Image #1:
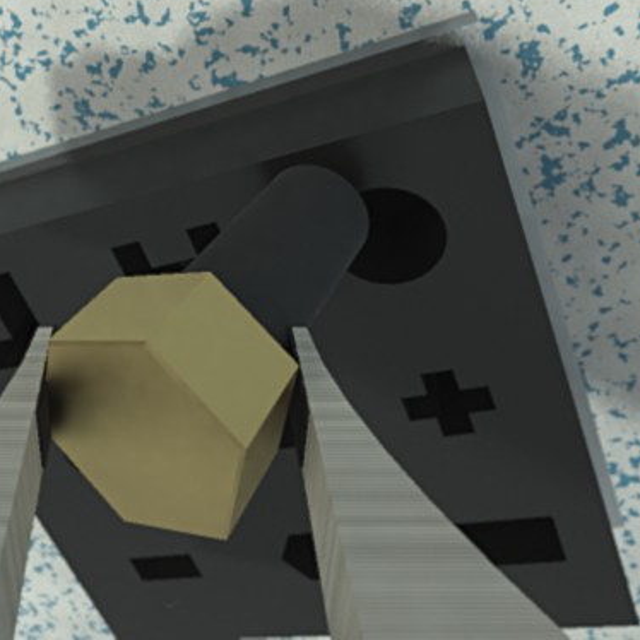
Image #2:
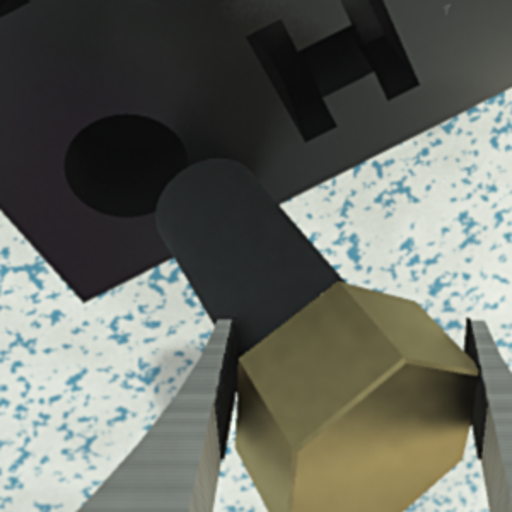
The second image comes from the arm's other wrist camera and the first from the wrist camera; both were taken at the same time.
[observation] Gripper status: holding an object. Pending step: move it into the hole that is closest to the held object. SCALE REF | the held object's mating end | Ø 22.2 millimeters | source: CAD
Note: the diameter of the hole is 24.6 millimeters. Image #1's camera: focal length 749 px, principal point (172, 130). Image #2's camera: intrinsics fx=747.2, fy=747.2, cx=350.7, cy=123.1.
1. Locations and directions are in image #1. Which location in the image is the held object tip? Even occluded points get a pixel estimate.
(318, 210)
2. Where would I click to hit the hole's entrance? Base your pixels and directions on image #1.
(386, 237)
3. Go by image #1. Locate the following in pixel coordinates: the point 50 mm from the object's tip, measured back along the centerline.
(204, 352)
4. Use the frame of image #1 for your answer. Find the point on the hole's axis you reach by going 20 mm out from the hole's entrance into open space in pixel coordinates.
(389, 295)
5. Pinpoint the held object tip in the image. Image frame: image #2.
(205, 201)
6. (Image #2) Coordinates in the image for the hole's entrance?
(127, 167)
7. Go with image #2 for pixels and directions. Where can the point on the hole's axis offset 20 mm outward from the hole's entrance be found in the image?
(123, 223)
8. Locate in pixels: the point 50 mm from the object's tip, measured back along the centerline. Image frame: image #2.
(319, 360)
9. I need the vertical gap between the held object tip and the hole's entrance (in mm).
4.5 mm
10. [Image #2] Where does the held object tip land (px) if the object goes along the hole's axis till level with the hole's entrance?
(203, 189)
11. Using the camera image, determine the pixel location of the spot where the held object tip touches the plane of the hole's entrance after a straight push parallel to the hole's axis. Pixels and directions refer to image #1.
(319, 199)
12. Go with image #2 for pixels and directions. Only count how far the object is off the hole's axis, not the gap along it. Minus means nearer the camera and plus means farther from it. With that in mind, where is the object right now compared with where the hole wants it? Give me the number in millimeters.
+6.0 mm
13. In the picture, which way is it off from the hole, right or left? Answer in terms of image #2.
right
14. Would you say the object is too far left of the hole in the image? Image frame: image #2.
No
